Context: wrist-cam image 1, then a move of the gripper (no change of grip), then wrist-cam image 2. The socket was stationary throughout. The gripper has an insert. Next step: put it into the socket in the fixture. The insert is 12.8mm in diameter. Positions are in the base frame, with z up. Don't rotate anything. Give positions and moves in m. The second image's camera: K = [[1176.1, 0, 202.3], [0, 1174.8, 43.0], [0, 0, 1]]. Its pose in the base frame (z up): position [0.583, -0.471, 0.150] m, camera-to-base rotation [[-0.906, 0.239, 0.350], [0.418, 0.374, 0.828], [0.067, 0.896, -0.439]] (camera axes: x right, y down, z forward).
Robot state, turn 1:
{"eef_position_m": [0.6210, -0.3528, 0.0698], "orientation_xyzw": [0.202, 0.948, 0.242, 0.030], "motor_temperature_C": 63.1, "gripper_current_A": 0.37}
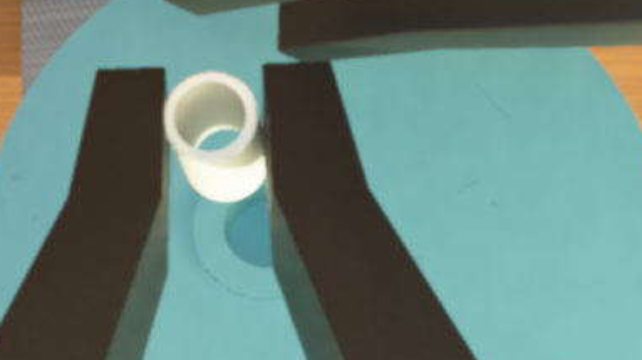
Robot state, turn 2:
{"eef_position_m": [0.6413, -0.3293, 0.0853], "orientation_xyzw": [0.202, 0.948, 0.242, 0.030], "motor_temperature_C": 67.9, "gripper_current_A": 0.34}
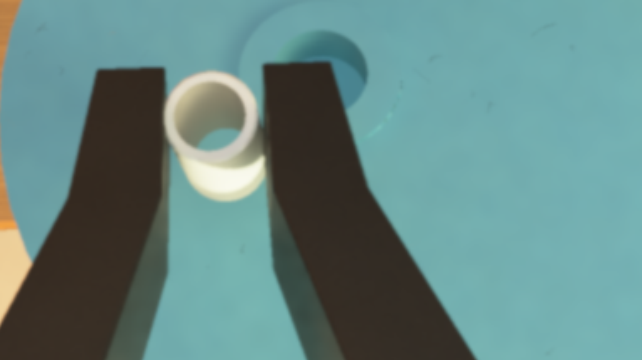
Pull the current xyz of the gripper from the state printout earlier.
[0.6413, -0.3293, 0.0853]
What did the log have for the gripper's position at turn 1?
[0.6210, -0.3528, 0.0698]
